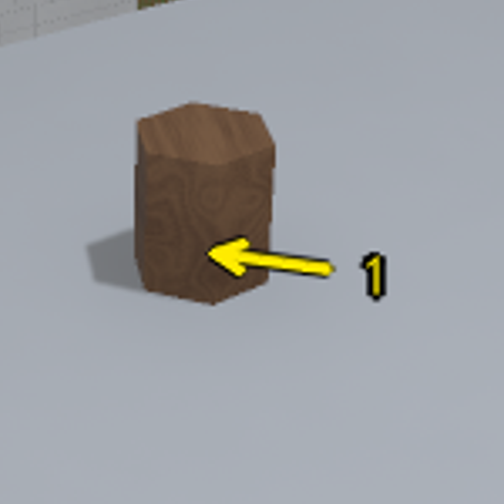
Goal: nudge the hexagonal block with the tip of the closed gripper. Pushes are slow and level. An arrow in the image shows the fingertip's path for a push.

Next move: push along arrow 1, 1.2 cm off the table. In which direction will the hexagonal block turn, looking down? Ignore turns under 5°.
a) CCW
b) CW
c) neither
b
